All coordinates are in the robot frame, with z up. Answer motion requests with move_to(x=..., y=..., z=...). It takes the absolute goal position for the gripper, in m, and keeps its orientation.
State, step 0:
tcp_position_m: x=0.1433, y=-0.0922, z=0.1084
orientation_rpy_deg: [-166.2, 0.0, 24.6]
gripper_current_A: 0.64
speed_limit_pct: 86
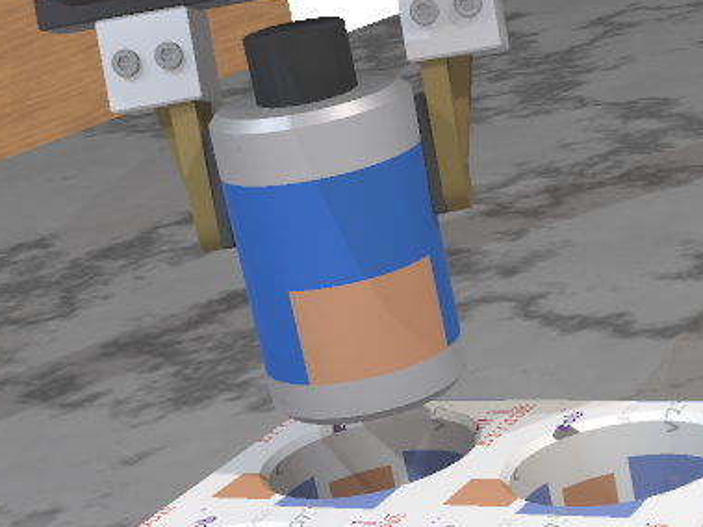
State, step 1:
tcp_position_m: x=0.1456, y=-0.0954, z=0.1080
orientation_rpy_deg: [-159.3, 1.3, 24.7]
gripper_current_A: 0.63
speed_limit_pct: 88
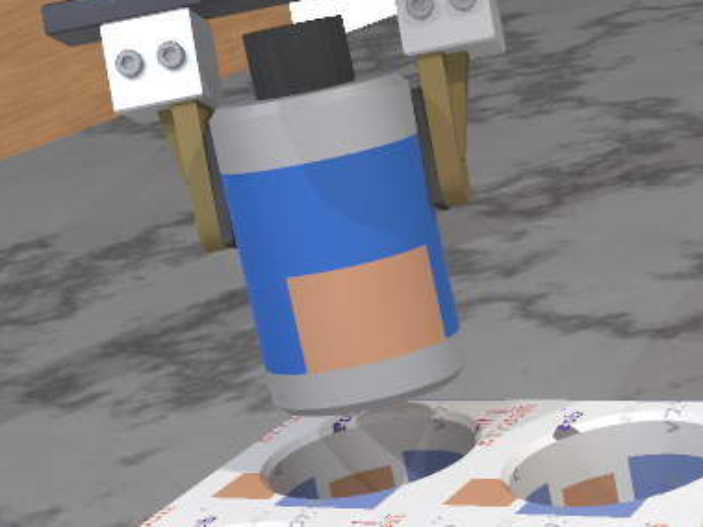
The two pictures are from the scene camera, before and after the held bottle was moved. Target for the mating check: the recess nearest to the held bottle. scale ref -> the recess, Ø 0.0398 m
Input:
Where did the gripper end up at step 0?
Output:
x=0.1433, y=-0.0922, z=0.1084
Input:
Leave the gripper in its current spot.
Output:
move_to(x=0.1456, y=-0.0954, z=0.1080)
